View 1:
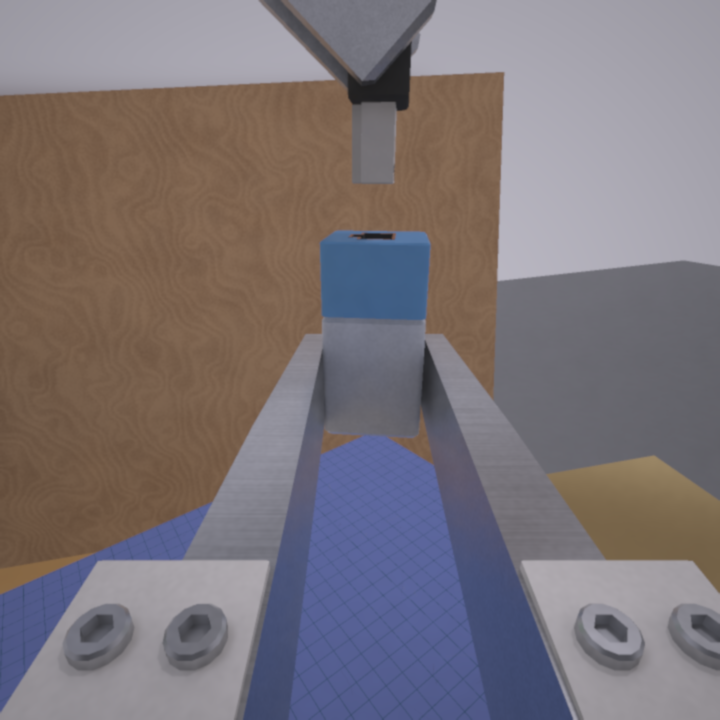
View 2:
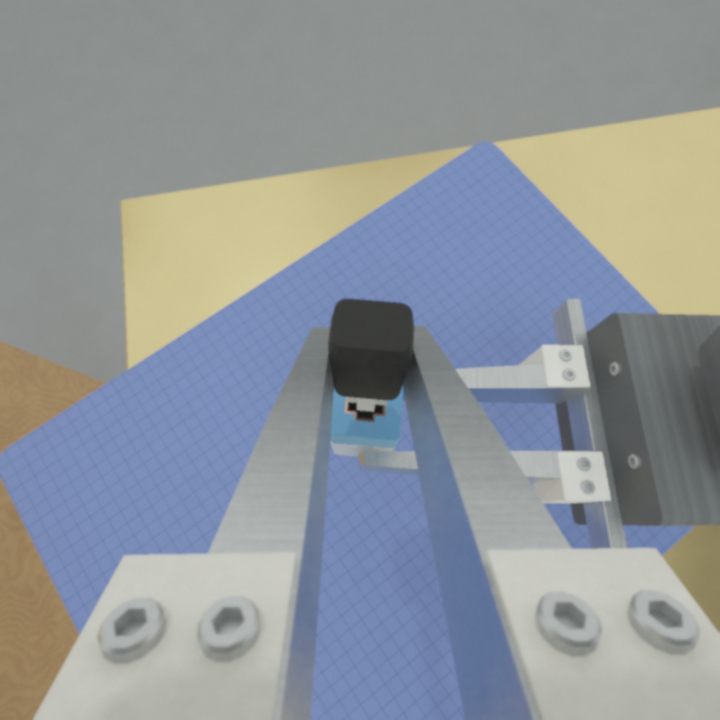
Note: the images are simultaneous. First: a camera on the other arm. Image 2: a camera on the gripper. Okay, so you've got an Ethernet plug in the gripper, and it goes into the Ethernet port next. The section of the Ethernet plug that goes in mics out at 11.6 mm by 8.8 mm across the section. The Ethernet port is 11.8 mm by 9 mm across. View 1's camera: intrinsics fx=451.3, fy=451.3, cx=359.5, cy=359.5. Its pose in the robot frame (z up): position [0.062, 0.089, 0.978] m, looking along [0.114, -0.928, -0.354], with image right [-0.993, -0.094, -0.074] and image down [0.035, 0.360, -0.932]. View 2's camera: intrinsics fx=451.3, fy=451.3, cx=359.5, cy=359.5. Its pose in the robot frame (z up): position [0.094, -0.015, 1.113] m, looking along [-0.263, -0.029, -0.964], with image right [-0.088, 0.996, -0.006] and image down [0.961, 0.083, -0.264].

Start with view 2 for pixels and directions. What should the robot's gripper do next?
It's lined up and straight, so slide it straight in.
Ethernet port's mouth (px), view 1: (377, 236)
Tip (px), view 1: (378, 183)
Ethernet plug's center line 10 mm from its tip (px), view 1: (379, 132)
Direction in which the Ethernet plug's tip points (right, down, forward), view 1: [-0.01, 0.93, 0.37]
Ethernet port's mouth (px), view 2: (366, 402)
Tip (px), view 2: (366, 393)
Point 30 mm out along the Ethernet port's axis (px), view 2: (368, 373)
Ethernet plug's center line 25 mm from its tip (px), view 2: (369, 365)
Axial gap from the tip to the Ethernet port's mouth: 11.1 mm
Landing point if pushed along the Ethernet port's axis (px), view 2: (366, 402)
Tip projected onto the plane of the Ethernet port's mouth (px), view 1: (377, 236)
